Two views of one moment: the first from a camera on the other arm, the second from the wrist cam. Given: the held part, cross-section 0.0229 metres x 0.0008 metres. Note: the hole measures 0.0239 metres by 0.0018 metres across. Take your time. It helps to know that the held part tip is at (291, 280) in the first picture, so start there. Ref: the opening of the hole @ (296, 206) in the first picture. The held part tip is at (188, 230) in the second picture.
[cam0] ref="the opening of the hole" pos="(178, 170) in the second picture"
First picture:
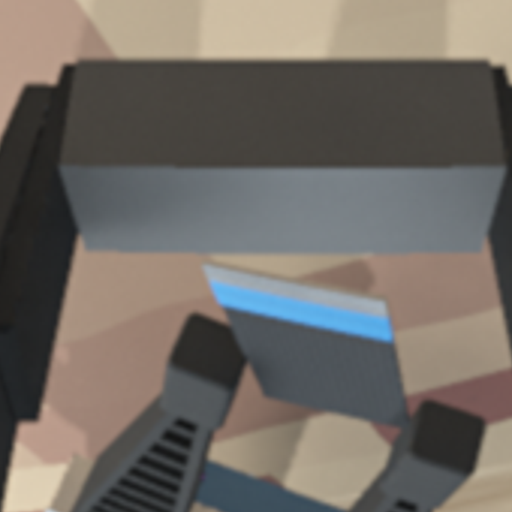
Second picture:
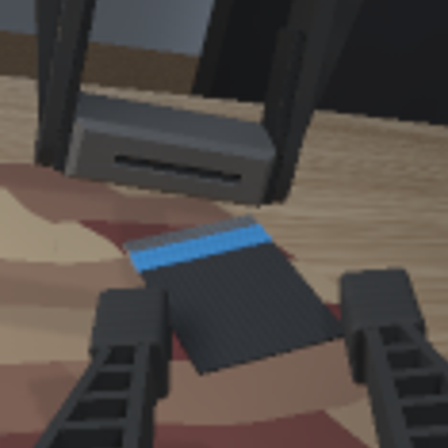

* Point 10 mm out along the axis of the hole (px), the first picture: (295, 255)
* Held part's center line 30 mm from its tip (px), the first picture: (327, 385)
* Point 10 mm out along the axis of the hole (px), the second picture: (185, 193)
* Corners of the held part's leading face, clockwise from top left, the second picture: (123, 242), (250, 214), (250, 218), (124, 247)
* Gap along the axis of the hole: 2.00 cm
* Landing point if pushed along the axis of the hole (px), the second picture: (172, 181)
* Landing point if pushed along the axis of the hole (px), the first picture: (291, 186)
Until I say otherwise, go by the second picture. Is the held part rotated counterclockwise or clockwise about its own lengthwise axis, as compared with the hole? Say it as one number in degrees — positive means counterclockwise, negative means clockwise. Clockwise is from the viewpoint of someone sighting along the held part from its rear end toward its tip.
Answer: 18
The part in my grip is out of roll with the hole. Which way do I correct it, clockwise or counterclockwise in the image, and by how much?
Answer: Clockwise, by 18°.
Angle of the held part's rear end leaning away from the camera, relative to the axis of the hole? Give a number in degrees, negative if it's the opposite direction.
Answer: 3
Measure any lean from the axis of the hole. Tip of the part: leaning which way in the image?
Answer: Left
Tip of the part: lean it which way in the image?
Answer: Right
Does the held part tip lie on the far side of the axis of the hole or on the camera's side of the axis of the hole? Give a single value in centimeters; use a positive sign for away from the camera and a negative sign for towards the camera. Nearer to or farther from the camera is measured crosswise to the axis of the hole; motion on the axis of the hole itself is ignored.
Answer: 0.19
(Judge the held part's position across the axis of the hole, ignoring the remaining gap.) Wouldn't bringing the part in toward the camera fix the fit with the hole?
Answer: Yes
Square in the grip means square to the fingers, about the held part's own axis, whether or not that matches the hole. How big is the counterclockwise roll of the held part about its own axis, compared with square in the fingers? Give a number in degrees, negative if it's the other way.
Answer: -1
